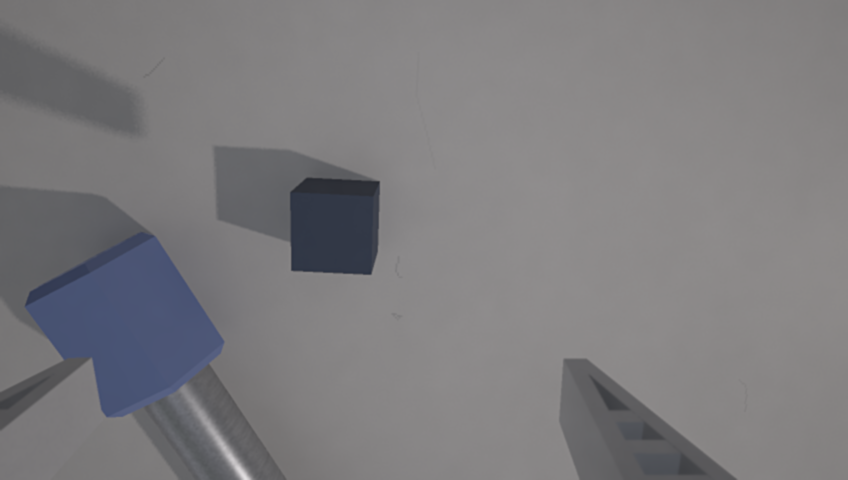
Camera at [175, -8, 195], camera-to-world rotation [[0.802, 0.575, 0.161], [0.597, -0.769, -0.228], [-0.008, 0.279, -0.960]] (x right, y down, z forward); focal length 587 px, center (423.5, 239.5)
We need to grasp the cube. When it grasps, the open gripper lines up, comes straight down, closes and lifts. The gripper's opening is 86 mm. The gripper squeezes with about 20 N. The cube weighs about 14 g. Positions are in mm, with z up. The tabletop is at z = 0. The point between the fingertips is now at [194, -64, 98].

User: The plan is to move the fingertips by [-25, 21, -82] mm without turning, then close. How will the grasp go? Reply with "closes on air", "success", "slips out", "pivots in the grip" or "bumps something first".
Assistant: closes on air
